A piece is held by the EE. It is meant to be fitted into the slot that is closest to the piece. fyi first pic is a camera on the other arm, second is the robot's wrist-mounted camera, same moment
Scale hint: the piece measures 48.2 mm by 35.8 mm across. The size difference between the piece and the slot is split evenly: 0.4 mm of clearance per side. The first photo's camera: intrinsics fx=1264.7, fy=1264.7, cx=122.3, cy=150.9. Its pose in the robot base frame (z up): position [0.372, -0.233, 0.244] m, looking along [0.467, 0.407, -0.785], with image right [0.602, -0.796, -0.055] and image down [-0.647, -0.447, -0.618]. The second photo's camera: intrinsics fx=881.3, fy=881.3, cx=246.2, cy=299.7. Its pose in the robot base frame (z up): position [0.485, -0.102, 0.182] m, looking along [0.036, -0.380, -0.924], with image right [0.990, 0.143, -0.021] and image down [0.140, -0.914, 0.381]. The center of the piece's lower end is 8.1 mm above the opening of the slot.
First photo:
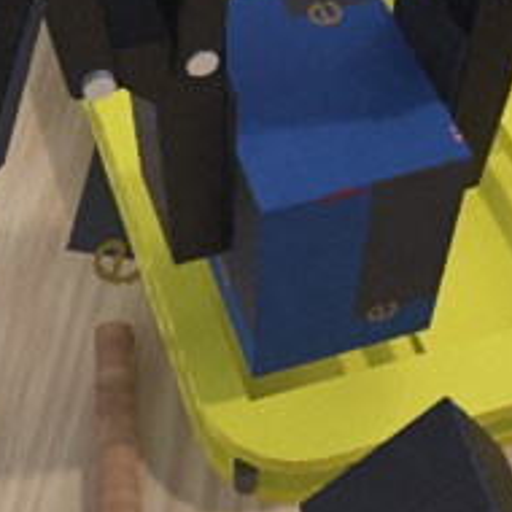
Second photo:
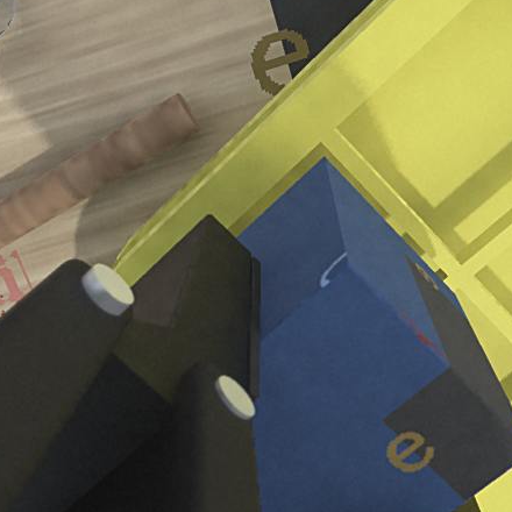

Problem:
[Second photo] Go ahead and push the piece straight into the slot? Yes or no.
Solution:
Yes. It's lined up and straight, so push it straight in.

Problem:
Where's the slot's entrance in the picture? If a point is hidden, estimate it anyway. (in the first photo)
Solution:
(294, 275)

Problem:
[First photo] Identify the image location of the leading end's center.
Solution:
(297, 253)

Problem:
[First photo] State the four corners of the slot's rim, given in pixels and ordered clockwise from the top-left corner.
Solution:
(175, 205), (334, 164), (426, 352), (249, 402)

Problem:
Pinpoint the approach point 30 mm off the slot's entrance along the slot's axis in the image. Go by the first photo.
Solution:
(303, 189)

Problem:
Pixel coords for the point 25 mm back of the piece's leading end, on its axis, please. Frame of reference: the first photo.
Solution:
(304, 180)

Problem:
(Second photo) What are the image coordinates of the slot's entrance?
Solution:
(291, 294)

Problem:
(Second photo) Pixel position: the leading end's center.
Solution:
(293, 310)

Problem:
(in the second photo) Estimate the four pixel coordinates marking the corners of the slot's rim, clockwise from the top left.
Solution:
(138, 311), (320, 141), (448, 276), (266, 427)

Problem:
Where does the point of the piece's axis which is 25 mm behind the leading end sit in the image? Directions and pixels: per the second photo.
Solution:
(296, 370)

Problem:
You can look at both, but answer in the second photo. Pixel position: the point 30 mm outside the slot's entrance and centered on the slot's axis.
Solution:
(296, 362)

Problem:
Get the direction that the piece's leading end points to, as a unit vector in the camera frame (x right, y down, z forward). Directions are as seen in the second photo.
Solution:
[0.03, -0.38, 0.92]

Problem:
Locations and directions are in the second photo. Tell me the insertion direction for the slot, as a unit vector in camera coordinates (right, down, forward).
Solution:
[0.02, -0.38, 0.92]

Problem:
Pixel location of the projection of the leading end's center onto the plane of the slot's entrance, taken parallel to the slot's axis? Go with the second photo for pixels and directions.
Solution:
(292, 294)

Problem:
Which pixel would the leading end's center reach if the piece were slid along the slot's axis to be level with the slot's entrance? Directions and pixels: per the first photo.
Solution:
(295, 275)
